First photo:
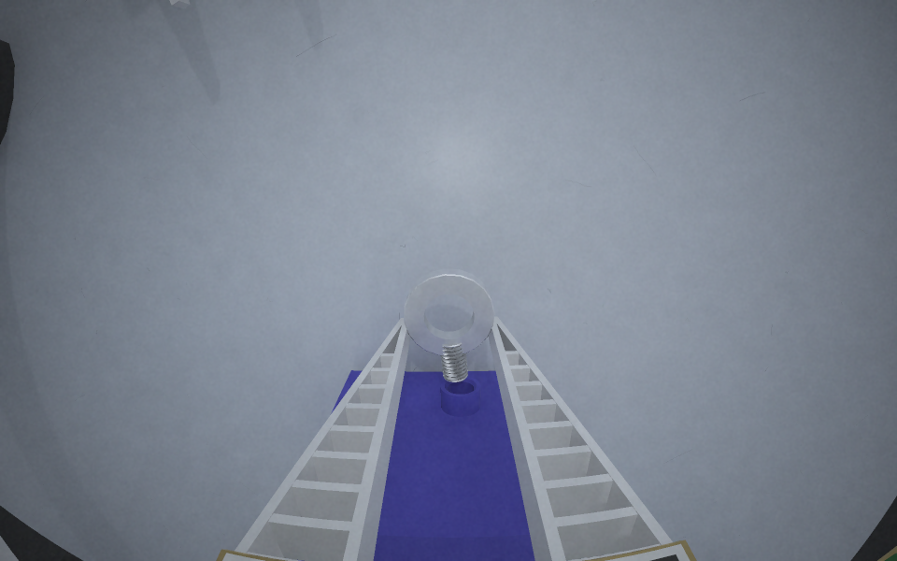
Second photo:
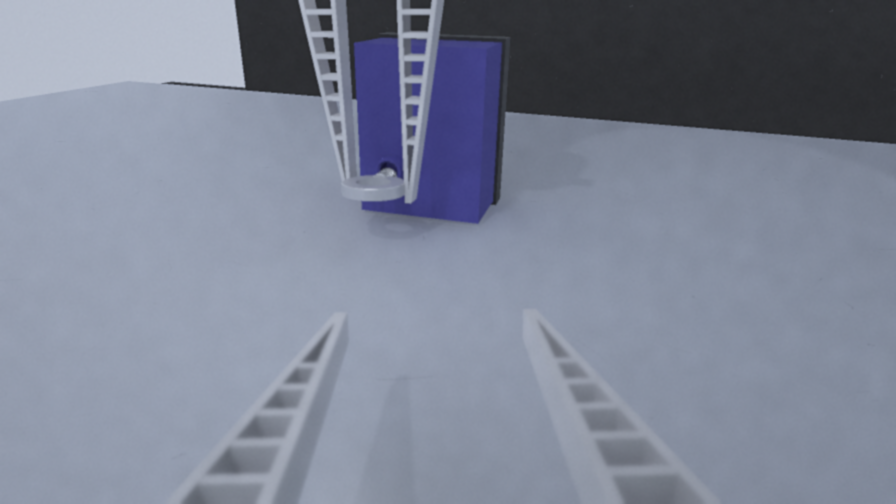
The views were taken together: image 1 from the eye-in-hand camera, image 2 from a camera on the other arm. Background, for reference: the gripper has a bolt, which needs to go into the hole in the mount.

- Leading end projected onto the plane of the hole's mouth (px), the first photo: [455, 383]
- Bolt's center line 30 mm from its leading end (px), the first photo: [446, 287]
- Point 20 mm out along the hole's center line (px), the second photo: [370, 184]
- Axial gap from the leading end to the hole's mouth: 3 mm
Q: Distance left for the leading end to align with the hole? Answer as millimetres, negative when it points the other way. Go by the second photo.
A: 1
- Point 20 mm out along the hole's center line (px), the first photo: [460, 327]
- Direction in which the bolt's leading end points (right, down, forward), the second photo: [0.21, -0.34, 0.92]
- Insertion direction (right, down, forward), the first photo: [0.01, 0.96, 0.28]
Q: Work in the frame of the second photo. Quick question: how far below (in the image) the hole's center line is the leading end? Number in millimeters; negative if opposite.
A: 1
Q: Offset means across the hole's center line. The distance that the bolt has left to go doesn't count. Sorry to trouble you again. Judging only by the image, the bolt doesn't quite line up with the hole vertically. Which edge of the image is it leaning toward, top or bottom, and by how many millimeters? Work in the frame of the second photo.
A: Bottom, 1 mm
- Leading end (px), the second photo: [388, 176]
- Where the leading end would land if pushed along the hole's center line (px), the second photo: [390, 175]
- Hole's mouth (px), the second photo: [387, 171]
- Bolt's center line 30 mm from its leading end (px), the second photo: [367, 192]
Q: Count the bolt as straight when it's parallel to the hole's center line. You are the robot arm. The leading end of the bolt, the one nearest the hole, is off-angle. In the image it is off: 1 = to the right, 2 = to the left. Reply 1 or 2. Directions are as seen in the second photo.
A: 2
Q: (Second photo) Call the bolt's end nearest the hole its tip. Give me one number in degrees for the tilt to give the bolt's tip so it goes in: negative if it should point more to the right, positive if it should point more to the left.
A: -5°
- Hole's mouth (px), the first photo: [460, 385]
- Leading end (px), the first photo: [455, 375]
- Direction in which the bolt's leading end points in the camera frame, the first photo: [0.09, 0.93, 0.36]
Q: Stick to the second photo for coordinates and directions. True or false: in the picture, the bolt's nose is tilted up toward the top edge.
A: False
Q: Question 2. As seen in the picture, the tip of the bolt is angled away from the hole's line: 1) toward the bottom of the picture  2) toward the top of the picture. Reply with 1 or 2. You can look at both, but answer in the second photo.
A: 1
